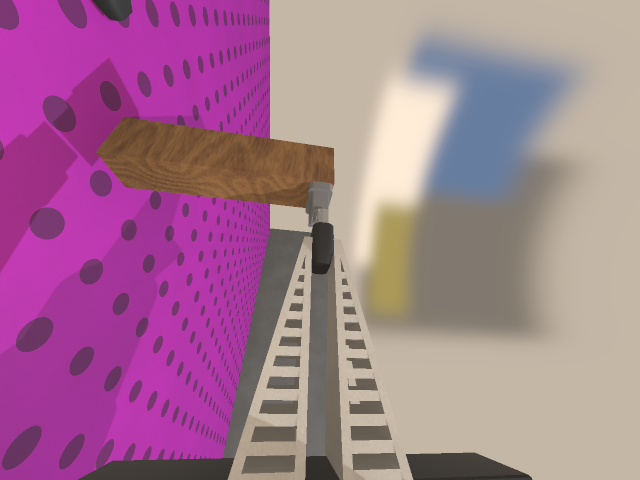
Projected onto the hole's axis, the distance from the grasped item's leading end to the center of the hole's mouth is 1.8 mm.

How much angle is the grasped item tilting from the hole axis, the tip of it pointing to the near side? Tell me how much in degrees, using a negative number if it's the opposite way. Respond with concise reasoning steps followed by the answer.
If it were straight, the grasped item would be seen about 53° from end-on
It's seen about 54° from end-on
Its tail end leans 54 - 53 = 1° to the far side, so its tip points to the near side
Final answer: +1
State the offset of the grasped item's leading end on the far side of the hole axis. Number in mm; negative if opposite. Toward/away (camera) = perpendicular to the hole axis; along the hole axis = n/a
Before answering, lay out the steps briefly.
Tip at (321, 216), hole at (317, 217)
Gap along the axis ≈ 1.8 mm
Pushed straight in, it lands at (321, 213)
Its miss has a component of 4.0 px to the near side
Scale that way ≈ 1.19 px/mm
Offset = 4.0 / 1.19 = 3.4 mm
Final answer: -3.4
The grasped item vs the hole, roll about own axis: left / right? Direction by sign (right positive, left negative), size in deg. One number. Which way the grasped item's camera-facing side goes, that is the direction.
0
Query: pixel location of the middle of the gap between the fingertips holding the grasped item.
(320, 244)
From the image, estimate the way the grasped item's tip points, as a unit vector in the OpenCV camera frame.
[0.02, -0.87, 0.49]
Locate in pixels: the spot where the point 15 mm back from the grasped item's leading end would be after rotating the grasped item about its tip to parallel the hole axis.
(320, 242)
